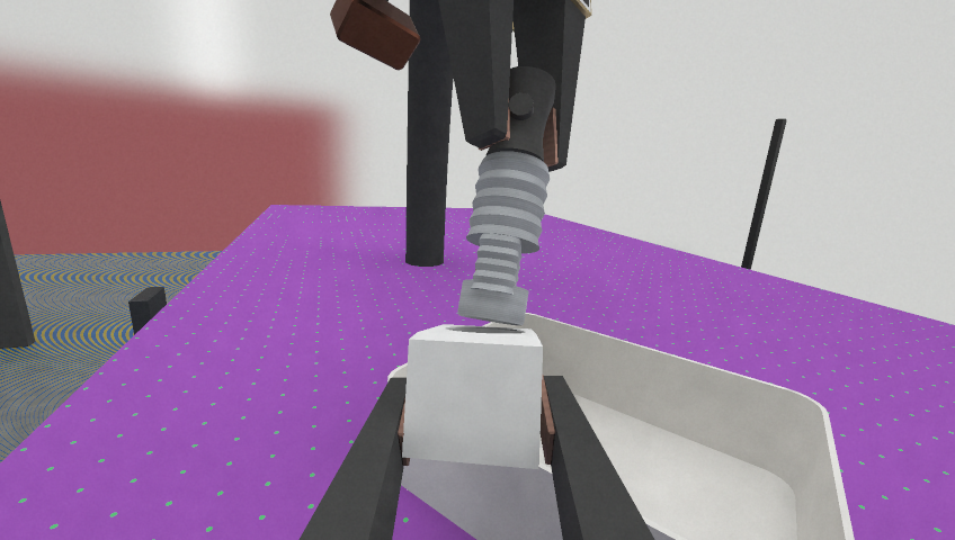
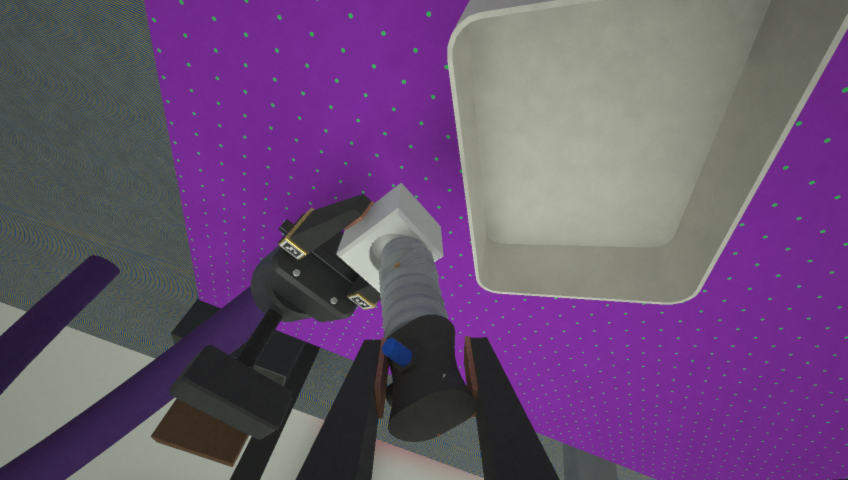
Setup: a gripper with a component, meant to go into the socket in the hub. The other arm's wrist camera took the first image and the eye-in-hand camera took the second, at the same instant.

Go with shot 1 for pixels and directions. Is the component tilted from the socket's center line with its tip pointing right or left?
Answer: left
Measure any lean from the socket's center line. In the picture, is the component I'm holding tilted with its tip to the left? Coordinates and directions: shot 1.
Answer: Yes
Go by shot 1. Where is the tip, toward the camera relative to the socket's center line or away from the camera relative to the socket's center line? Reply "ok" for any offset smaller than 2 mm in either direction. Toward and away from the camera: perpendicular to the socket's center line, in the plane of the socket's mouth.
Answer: away
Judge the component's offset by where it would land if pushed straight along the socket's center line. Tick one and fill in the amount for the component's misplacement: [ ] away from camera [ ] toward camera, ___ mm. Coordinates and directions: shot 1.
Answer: Away from camera, 6 mm
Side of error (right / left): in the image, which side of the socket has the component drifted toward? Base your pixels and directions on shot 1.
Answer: Right
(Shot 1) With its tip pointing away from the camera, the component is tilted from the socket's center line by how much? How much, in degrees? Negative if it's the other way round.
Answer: -5
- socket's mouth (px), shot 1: (485, 329)
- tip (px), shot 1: (490, 320)
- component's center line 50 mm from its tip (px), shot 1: (512, 183)
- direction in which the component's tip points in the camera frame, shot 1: [-0.17, 0.97, -0.16]
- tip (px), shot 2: (403, 254)
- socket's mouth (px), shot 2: (394, 255)
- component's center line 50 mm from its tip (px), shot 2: (416, 328)
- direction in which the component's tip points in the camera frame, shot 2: [-0.15, -0.54, 0.83]
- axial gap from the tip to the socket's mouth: 3 mm
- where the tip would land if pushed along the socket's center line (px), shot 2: (403, 251)
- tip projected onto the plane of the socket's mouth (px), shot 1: (489, 328)
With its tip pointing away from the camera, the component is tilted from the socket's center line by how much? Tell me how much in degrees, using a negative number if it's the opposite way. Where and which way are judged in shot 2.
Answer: -1
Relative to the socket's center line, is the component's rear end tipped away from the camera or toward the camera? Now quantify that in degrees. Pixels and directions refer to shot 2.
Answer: away, 1°
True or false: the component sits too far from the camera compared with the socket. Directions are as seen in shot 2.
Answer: False
